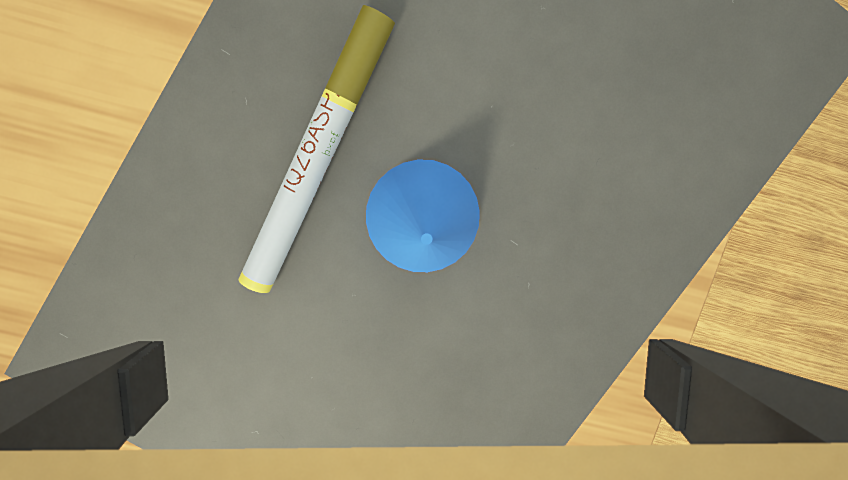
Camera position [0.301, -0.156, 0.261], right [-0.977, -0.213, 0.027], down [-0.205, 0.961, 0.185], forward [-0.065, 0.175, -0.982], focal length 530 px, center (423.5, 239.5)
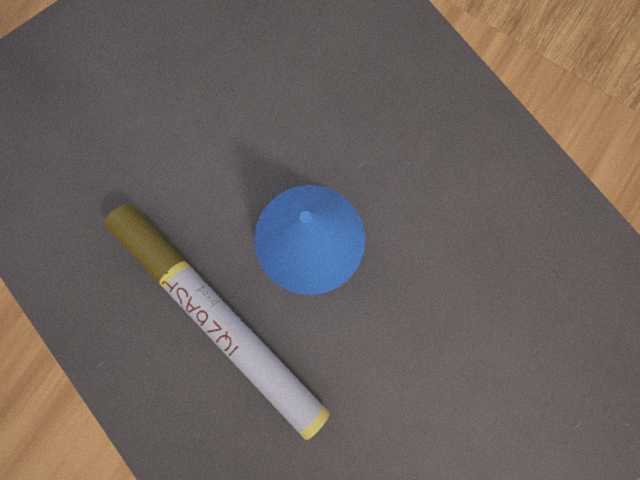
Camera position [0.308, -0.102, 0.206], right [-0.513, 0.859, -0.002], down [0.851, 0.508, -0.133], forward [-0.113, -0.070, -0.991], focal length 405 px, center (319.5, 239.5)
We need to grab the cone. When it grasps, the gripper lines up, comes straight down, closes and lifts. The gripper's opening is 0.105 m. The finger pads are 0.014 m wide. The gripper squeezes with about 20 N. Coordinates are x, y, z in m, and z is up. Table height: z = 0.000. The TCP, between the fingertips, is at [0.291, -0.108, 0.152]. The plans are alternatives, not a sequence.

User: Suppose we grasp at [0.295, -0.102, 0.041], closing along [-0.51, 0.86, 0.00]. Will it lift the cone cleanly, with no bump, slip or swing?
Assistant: No.

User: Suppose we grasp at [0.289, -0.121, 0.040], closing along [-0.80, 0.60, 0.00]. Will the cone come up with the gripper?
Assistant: Yes

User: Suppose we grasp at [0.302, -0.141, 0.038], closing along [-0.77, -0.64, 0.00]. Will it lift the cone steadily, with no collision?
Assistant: No.

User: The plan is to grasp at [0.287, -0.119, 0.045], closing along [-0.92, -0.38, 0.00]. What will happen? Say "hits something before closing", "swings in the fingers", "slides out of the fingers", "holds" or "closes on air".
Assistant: holds

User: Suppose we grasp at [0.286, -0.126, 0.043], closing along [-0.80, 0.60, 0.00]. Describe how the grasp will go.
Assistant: It's held firmly, and lifts cleanly.

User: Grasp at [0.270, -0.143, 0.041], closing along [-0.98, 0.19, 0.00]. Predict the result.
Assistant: The fingers miss it, and close on air.

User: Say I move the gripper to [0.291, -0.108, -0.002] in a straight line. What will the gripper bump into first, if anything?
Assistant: The marker
